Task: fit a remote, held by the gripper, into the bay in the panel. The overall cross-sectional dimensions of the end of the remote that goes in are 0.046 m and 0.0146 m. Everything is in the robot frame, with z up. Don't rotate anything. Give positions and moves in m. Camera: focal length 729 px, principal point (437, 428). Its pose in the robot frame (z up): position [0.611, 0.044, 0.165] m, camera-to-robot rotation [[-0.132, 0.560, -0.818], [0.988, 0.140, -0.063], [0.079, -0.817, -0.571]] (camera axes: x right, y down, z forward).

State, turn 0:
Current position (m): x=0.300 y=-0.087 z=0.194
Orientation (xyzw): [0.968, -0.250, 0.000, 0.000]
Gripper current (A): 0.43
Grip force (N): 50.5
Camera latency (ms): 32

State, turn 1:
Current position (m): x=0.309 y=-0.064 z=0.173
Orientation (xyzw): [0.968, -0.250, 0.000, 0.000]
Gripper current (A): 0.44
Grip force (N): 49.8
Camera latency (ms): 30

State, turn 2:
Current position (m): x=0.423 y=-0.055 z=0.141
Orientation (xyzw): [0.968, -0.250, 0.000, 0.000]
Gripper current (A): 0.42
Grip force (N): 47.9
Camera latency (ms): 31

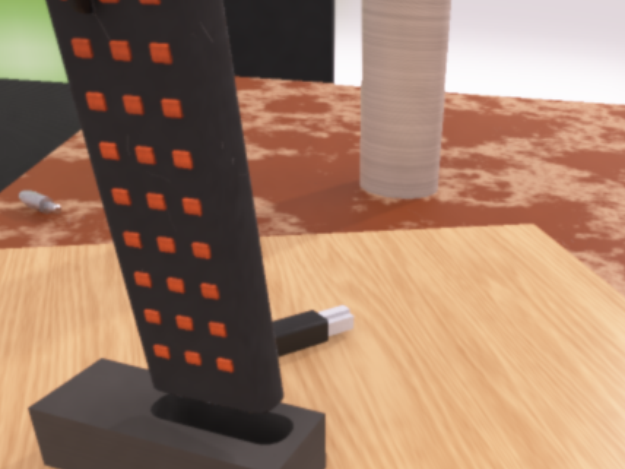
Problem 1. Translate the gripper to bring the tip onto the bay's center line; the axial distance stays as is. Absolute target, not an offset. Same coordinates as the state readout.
x=0.423 y=-0.055 z=0.141
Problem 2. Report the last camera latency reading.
31 ms
